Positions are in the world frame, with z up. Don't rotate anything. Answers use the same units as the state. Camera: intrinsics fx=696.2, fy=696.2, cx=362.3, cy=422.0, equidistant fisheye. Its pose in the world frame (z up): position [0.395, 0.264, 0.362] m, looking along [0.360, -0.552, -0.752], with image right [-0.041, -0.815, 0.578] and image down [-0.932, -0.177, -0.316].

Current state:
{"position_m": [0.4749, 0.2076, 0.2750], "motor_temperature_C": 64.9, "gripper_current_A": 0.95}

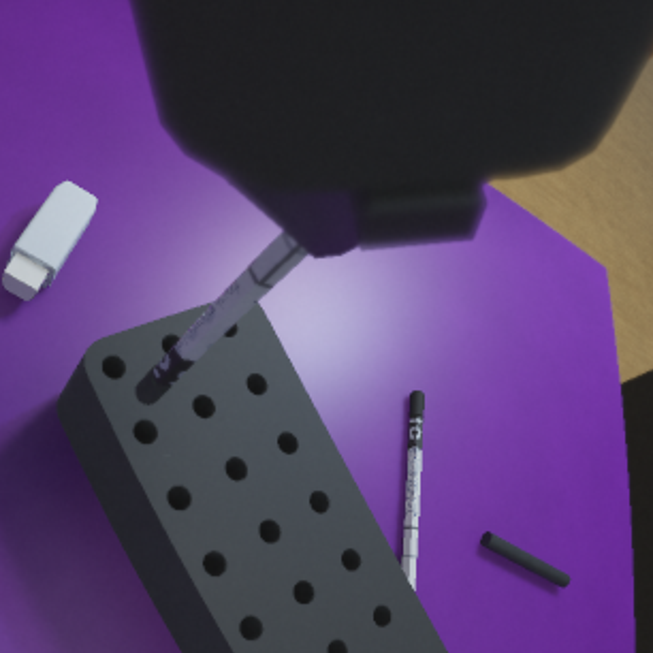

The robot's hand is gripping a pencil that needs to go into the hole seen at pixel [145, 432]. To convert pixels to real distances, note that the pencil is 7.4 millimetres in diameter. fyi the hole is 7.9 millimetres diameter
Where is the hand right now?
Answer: [0.4749, 0.2076, 0.2750]

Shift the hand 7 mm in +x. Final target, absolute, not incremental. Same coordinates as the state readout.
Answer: [0.4819, 0.2076, 0.2750]

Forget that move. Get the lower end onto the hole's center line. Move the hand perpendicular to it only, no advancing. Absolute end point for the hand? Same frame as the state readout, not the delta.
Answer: [0.4727, 0.1993, 0.2750]
